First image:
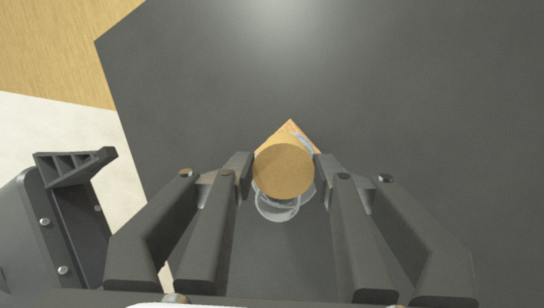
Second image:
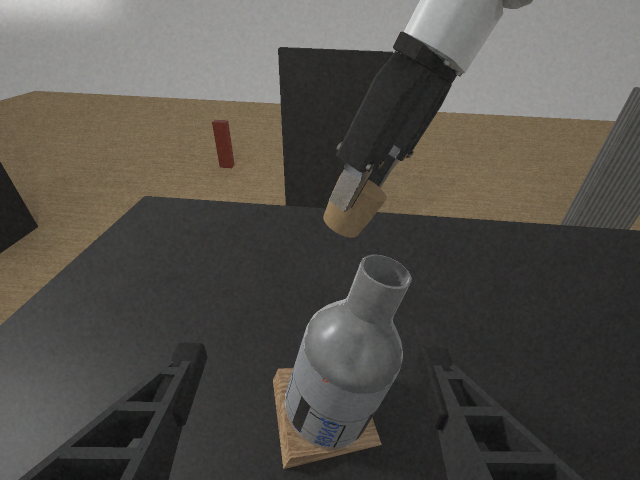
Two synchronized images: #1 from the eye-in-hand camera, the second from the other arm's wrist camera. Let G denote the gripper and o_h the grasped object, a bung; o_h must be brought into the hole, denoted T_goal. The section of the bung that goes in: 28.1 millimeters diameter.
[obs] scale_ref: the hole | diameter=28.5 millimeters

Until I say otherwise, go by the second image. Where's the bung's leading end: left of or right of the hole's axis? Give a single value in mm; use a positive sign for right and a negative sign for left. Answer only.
-34.9
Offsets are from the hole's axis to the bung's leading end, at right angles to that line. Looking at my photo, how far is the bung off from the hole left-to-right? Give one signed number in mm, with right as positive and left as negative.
-34.9 mm
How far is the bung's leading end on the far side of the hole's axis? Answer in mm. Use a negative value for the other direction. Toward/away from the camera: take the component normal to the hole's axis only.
+12.9
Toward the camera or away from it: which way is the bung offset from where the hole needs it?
Away
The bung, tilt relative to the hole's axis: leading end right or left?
Left
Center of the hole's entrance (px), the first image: [277, 201]
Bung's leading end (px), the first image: [283, 151]
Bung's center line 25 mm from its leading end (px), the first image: [283, 169]
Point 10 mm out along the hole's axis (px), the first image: [275, 207]
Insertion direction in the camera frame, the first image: [0.13, -0.19, 0.97]
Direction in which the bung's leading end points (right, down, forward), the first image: [0.05, -0.36, 0.93]
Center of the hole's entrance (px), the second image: [386, 270]
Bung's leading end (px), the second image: [341, 224]
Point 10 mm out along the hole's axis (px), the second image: [392, 256]
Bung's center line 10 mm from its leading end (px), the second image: [348, 211]
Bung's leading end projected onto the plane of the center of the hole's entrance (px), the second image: [336, 239]
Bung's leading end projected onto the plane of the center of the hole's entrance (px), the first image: [284, 148]
